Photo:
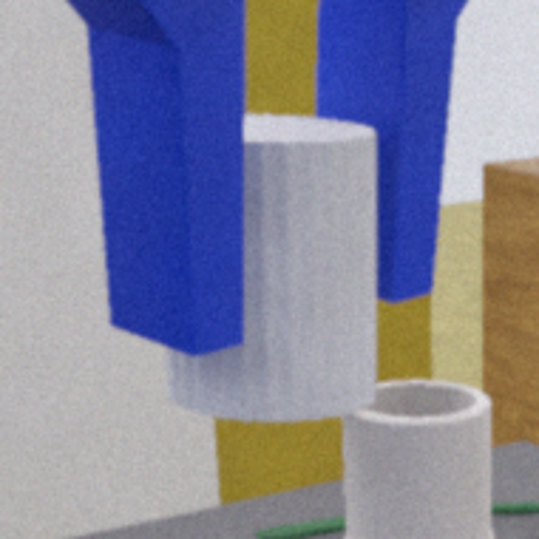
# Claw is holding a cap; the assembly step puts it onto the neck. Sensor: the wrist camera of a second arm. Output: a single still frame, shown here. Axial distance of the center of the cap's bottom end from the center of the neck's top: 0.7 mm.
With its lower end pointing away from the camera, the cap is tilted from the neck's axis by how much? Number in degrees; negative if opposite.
-2
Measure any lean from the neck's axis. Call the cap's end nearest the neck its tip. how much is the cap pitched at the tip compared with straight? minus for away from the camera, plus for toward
+2°
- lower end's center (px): (272, 394)
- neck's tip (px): (416, 400)
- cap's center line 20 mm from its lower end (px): (268, 228)
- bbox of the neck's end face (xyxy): [342, 380, 490, 421]
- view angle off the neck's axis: 74°
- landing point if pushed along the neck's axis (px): (273, 400)
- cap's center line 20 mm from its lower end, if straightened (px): (263, 229)
